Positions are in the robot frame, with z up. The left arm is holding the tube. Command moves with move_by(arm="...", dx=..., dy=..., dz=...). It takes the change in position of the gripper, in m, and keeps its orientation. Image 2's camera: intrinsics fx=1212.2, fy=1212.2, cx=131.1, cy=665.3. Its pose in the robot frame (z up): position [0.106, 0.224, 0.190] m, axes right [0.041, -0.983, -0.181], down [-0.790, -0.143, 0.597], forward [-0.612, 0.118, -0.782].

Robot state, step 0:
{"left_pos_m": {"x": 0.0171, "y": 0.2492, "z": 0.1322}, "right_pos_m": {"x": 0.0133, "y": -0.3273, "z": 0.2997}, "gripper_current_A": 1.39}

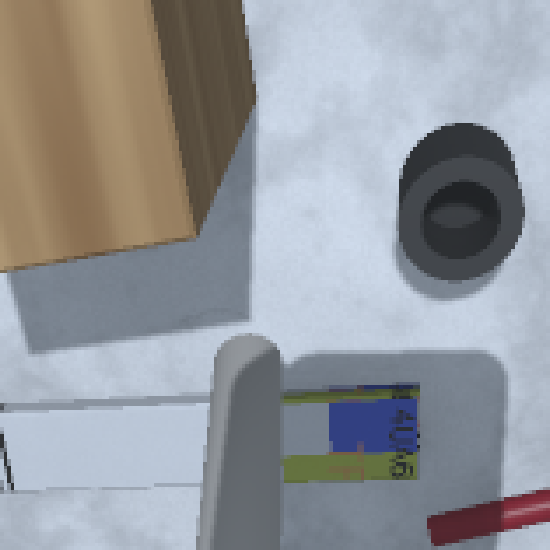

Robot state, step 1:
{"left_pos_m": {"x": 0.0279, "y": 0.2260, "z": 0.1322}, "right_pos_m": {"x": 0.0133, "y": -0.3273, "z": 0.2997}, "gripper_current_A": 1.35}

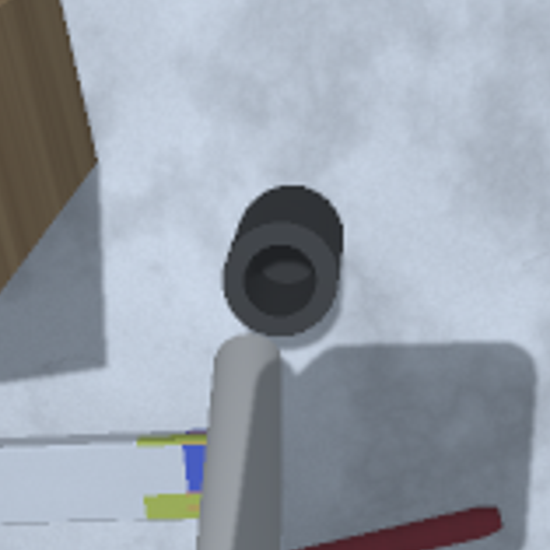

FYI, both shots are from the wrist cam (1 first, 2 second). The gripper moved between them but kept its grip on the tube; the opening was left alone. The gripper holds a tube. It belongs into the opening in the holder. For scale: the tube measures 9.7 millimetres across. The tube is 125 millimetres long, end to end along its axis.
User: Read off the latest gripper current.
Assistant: 1.35 A

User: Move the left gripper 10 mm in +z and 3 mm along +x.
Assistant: move_by(arm="left", dx=0.0030, dy=0.0000, dz=0.0100)

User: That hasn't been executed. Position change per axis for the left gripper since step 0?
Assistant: {"x": 0.0108, "y": -0.0232, "z": 0.0000}

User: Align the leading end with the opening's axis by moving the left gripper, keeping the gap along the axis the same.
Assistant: move_by(arm="left", dx=0.0087, dy=-0.0026, dz=0.0000)
